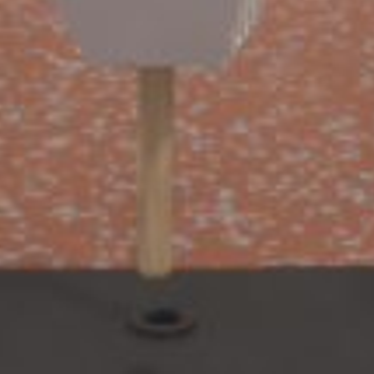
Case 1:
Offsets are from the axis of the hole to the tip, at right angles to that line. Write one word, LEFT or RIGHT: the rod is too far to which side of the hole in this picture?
LEFT
